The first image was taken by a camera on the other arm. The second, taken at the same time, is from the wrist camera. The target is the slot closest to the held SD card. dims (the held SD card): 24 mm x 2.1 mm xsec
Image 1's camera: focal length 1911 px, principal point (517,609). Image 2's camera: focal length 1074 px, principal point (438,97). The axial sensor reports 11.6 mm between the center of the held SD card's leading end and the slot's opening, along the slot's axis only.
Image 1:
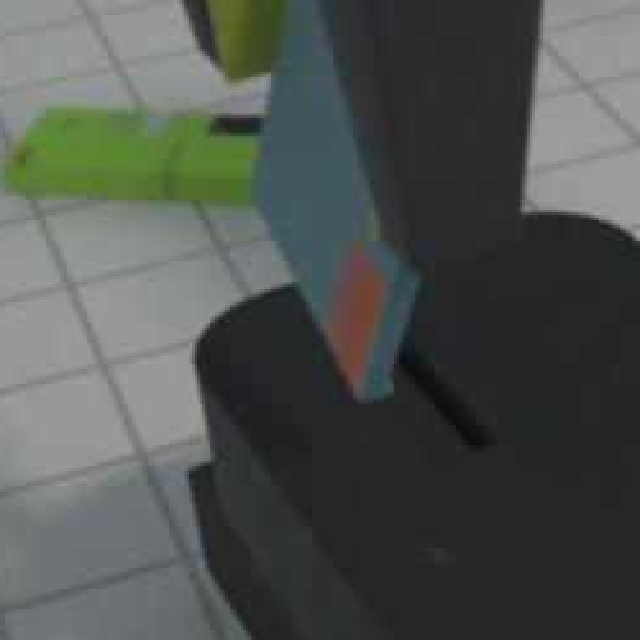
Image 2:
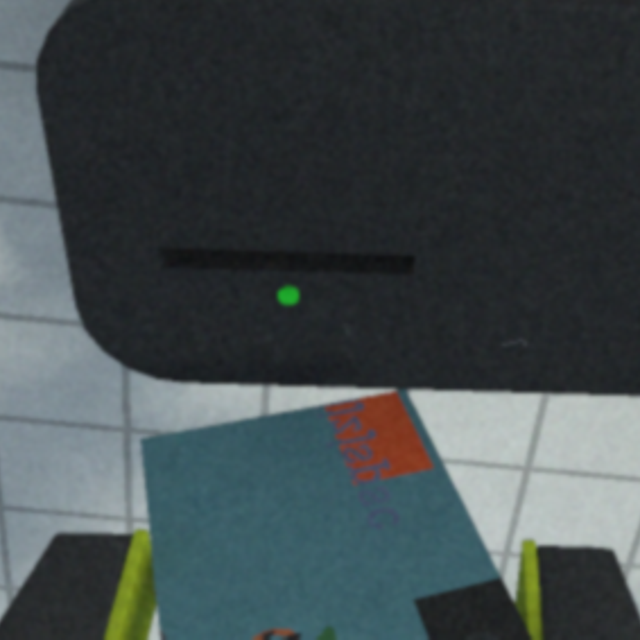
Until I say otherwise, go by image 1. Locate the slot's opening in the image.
(423,376)
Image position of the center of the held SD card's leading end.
(313,294)
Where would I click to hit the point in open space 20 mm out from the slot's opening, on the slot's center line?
(401,169)
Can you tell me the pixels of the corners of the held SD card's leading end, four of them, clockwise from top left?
(248,195), (271,192), (383,399), (359,403)
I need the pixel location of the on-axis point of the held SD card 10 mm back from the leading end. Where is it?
(336,202)
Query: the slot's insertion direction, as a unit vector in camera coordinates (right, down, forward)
[0.06, 0.75, 0.66]
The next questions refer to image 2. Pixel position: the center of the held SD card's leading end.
(278,421)
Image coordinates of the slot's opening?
(287,261)
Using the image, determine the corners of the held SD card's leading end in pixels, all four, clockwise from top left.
(140,437), (405,387), (405,406), (142,457)
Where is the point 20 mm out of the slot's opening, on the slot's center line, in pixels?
(254,421)
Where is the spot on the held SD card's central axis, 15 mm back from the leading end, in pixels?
(311,533)
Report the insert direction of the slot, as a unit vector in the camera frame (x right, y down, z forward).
[0.01, -0.50, 0.86]
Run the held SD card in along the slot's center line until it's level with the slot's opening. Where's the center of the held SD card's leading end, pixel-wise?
(294,332)
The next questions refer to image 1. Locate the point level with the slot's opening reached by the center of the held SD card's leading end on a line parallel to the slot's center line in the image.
(330,410)
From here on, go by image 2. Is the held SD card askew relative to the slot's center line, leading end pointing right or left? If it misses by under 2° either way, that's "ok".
Left
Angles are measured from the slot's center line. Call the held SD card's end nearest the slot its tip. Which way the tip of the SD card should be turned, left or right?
It should be turned to the right.
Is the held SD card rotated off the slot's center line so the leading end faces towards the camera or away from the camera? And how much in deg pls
15° away
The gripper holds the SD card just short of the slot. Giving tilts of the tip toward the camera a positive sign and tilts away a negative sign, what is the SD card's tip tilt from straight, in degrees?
-15°
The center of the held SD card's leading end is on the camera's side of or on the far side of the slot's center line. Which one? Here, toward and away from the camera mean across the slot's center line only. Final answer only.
Far side
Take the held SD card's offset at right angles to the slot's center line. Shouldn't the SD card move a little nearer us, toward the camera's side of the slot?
Yes
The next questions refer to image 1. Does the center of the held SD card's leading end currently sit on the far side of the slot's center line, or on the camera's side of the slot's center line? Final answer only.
Camera's side
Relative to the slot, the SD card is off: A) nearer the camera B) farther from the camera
A
